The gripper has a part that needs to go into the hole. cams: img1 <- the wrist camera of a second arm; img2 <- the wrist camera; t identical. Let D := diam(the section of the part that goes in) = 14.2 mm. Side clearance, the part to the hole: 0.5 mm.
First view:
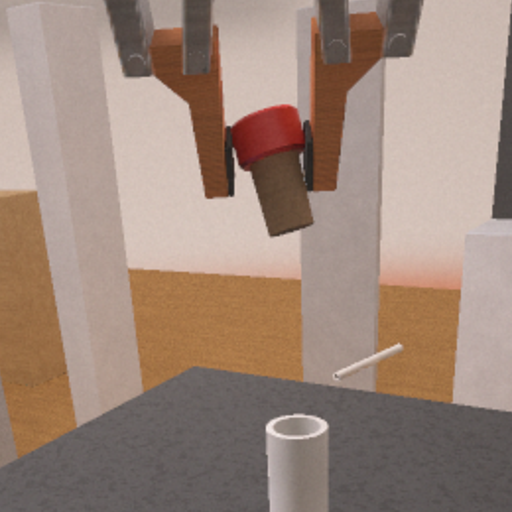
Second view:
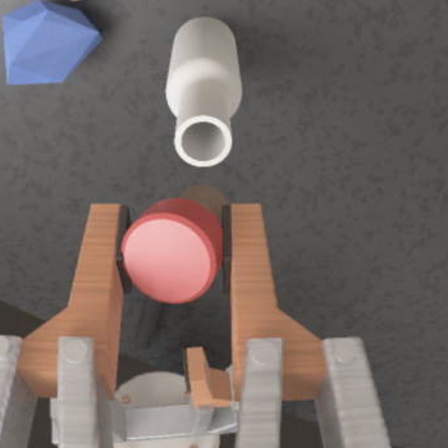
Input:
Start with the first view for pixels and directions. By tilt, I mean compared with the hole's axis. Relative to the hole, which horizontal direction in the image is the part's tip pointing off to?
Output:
Right

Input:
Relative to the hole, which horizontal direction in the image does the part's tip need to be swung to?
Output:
Left

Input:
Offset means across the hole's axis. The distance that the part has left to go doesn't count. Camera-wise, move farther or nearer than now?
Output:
Nearer

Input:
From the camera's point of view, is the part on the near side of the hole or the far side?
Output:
The far side.

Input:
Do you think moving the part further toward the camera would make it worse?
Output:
No

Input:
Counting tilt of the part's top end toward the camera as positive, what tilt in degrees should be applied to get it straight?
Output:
14°
